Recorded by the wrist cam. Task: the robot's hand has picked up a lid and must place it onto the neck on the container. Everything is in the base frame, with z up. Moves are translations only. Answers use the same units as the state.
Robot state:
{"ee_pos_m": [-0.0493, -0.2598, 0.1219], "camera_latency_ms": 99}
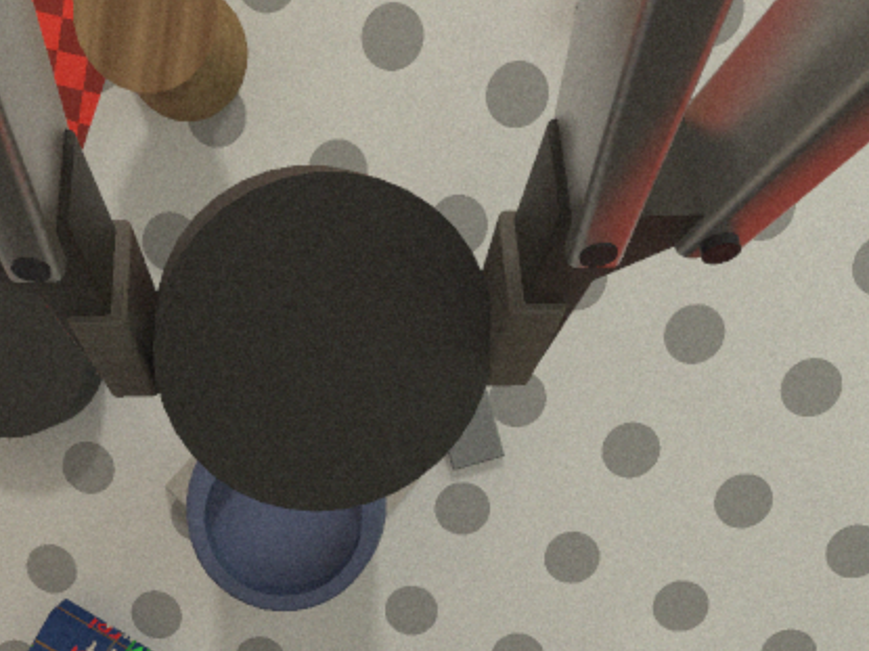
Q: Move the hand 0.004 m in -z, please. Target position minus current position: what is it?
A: [0.0000, 0.0000, -0.0040]
